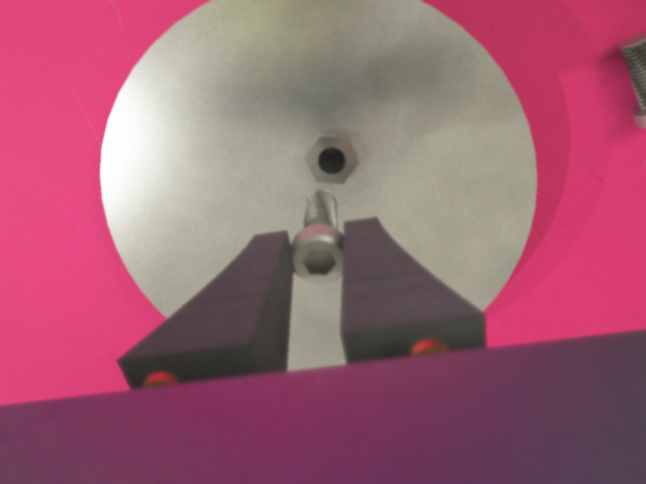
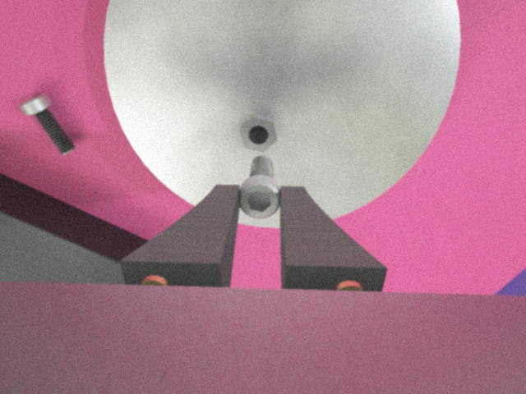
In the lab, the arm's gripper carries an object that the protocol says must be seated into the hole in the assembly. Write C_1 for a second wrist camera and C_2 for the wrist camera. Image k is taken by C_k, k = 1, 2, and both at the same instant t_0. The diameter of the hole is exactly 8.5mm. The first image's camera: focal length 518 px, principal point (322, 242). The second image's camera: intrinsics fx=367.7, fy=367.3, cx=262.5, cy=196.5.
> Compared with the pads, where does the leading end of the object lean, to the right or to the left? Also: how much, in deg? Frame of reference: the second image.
0 degrees
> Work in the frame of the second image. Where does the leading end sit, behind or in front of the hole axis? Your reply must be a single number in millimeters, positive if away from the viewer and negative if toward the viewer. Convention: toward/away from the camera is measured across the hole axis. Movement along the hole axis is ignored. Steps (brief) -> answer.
The second image: leading end at (262, 165), hole at (258, 135)
The first image: leading end at (321, 202), hole at (331, 160)
Let g be the gap along the axis, d the offset away from the second image's camera, and s the offset to the right in the second image
s ≈ 2.3 mm
In the second image it looks 10.3 mm out along the axis: 0.37 g + 0.93 d - 0.02 s = 10.3
In the first image it looks 10.5 mm out along the axis: 0.33 g - 0.93 d + 0.14 s = 10.5
Solving: g = 29.3 mm, d = -0.5 mm
=> -0.5
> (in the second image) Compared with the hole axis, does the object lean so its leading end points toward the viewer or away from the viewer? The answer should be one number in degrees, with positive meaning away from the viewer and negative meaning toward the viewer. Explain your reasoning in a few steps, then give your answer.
If it were straight, the object would be seen about 26° from end-on
It's seen about 23° from end-on
Its back end leans 26 - 23 = 3° toward the viewer, so its leading end points away from the viewer
=> 3
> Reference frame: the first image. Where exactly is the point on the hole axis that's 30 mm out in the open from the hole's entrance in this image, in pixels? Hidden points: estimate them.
(330, 200)
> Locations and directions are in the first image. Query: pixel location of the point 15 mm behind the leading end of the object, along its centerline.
(320, 232)
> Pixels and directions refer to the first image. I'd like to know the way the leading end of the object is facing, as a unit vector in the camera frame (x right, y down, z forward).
[0.01, -0.52, 0.85]
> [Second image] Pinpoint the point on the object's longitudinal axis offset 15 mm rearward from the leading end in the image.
(260, 183)
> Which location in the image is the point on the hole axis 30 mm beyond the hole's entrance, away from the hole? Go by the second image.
(255, 166)
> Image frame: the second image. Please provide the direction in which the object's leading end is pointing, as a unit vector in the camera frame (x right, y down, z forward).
[0.03, -0.46, 0.89]
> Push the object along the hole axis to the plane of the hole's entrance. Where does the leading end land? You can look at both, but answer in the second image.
(263, 134)
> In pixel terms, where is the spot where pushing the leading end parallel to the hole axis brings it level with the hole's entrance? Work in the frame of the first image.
(324, 163)
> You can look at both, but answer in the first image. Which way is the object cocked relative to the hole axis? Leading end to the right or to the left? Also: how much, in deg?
1 degree left
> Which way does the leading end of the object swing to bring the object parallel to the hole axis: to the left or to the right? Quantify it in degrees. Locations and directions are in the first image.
1 degree right
